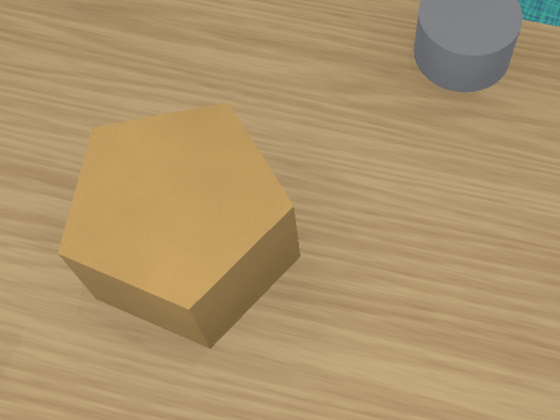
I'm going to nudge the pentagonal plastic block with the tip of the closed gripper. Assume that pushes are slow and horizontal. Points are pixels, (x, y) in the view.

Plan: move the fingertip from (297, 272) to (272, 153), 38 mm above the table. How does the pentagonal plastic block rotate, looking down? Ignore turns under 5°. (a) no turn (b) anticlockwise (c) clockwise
b
